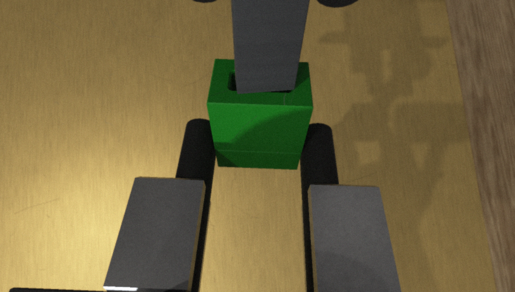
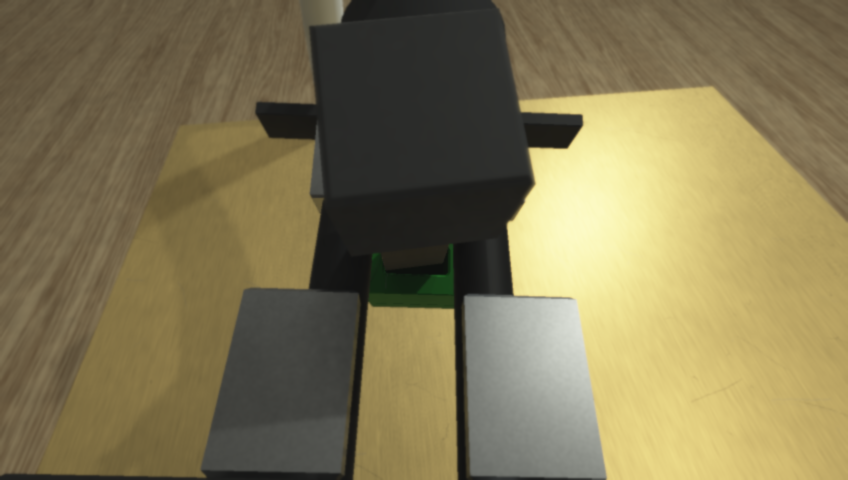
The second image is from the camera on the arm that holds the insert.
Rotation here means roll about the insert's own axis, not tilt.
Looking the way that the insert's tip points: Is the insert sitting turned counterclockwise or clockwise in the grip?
counterclockwise
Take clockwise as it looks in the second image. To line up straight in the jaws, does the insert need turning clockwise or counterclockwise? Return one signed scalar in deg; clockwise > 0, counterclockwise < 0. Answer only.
9
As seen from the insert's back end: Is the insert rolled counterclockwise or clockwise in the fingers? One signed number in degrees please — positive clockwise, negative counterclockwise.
-9
